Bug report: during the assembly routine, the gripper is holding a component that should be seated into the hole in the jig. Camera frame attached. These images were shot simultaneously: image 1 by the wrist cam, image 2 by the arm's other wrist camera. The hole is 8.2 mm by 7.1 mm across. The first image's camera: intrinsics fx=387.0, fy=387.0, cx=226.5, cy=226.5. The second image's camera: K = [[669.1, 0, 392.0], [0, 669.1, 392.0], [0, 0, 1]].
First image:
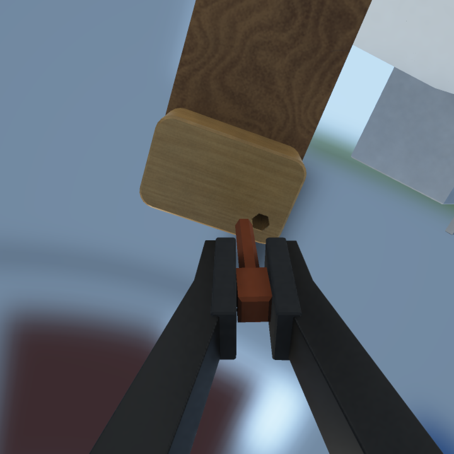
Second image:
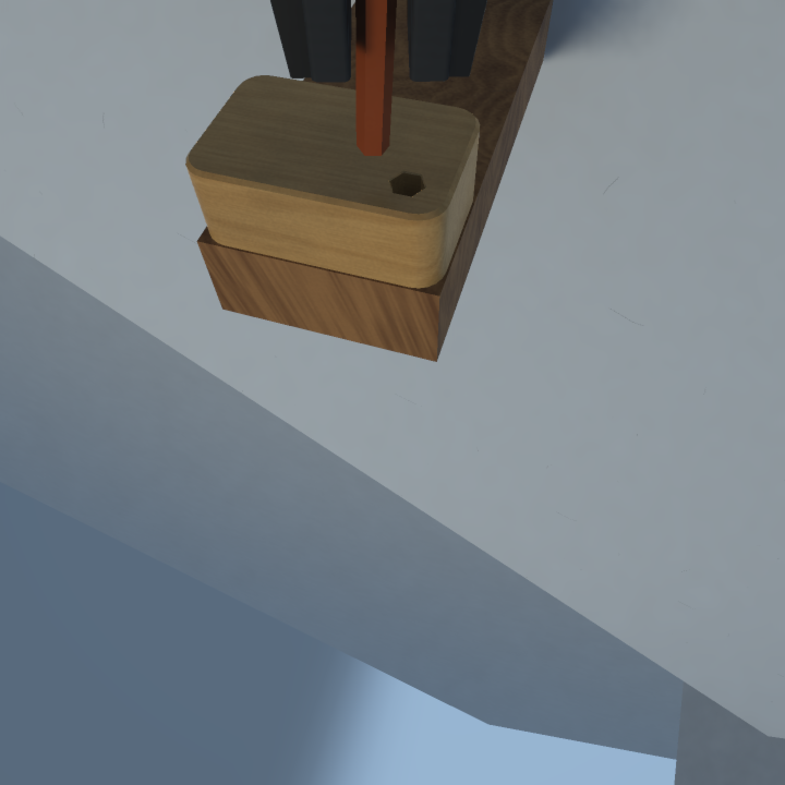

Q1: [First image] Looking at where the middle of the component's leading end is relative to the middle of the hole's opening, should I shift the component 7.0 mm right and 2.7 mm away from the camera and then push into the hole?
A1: No. Tilt the component's back end 4 degrees left and 5 degrees toward the camera, pivoting on its tip. Roll it 19 degrees clockwise, as seen from its back end. Then make that move, and guide it straight in.
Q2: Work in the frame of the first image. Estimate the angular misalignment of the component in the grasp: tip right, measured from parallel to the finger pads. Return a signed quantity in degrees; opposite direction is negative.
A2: -2
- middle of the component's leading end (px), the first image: [243, 225]
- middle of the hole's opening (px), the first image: [260, 222]
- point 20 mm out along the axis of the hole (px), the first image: [262, 243]
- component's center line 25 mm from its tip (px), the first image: [248, 260]
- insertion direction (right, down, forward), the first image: [0.05, -0.41, 0.91]
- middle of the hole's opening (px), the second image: [407, 183]
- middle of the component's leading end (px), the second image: [372, 146]
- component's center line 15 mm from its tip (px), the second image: [374, 84]
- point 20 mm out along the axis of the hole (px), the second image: [406, 101]
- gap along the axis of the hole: 8.2 mm
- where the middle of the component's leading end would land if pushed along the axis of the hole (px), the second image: [374, 177]
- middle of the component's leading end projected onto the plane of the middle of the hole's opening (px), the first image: [243, 217]
